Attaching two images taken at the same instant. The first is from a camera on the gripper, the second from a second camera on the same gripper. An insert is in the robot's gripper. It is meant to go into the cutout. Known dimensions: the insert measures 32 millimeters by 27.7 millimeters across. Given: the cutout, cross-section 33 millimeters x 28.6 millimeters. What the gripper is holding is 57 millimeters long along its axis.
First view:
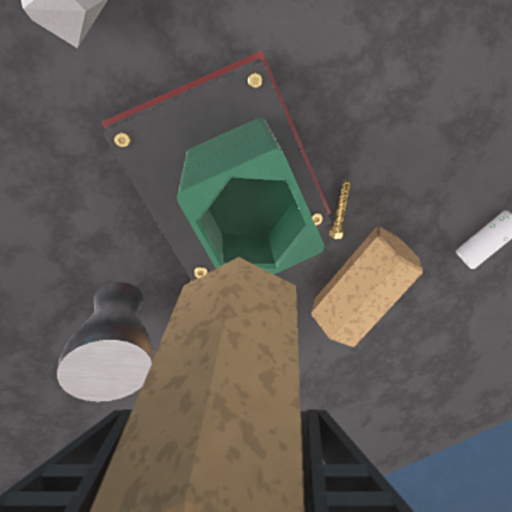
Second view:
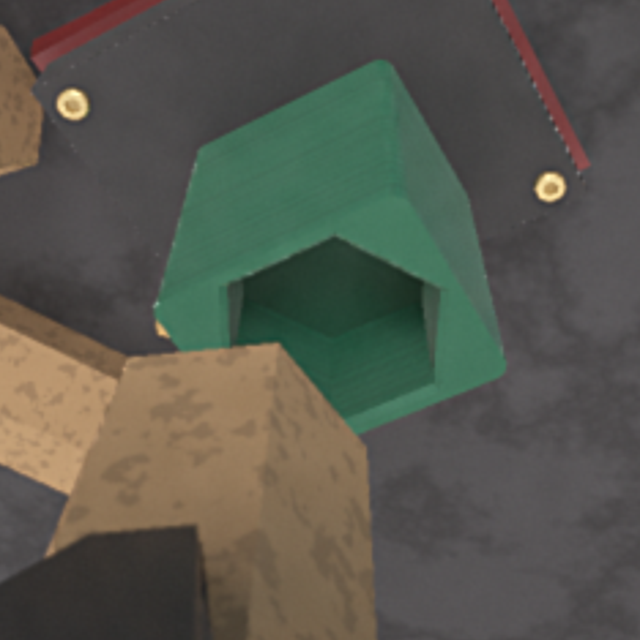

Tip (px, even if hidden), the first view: [241, 310]
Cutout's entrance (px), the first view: [254, 224]
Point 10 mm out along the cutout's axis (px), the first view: [257, 240]
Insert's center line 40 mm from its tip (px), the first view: [214, 469]
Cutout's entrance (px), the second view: [332, 340]
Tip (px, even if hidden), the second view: [222, 454]
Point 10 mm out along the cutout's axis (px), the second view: [332, 392]
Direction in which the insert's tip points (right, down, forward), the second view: [0.00, -0.28, 0.96]
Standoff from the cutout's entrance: 24.5 mm
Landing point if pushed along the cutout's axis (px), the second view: [243, 313]
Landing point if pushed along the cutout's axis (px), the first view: [236, 258]
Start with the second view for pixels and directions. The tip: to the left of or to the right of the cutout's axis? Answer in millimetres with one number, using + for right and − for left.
-12.4
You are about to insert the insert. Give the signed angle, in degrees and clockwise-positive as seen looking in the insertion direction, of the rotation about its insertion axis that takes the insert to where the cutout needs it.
-23°
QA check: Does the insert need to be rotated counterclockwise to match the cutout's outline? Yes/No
Yes
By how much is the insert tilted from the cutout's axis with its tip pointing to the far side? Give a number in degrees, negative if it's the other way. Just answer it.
10
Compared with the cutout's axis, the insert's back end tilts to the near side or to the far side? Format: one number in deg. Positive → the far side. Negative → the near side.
-10
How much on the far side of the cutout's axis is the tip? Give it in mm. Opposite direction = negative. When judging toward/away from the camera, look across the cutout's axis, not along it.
-3.6
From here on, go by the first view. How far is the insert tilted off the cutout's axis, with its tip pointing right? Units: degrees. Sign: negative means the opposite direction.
10
